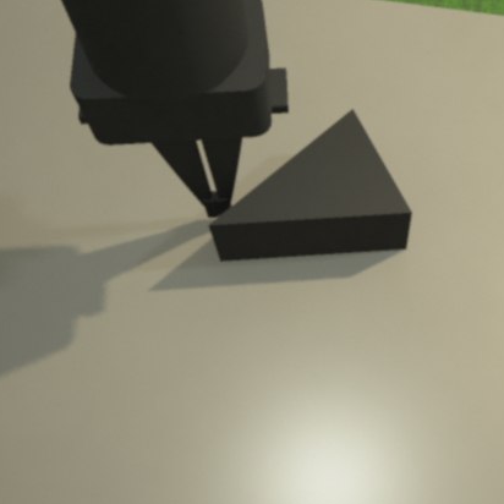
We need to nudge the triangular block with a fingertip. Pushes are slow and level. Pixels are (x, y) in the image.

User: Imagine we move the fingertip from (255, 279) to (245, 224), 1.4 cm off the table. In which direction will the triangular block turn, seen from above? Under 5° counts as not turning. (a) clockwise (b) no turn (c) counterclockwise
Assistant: a
